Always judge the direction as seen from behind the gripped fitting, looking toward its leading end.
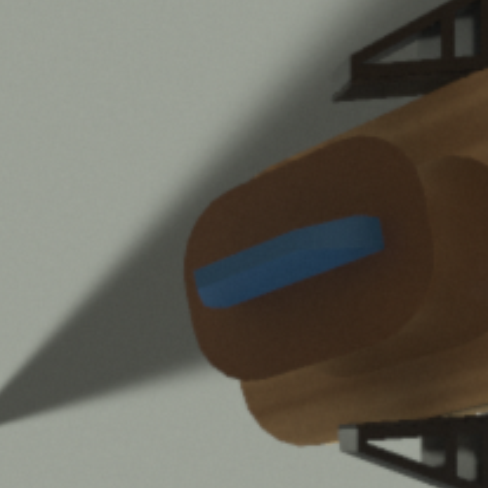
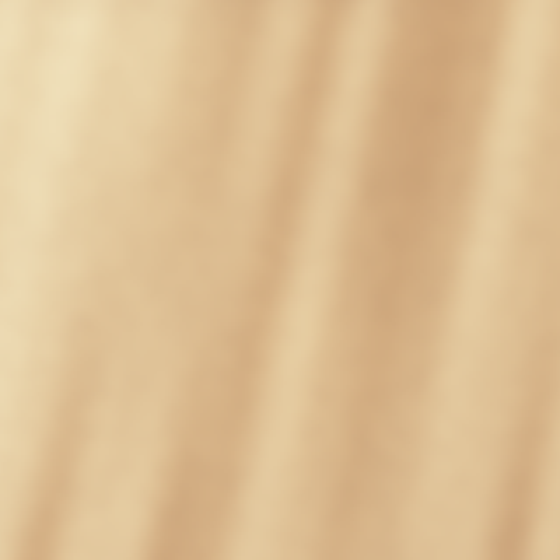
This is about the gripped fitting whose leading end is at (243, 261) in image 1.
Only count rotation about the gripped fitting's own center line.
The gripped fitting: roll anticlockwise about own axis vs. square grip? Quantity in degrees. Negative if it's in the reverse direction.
-10
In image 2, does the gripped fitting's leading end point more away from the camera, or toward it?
Away
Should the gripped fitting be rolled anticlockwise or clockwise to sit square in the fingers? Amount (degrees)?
Anticlockwise, 10 deg
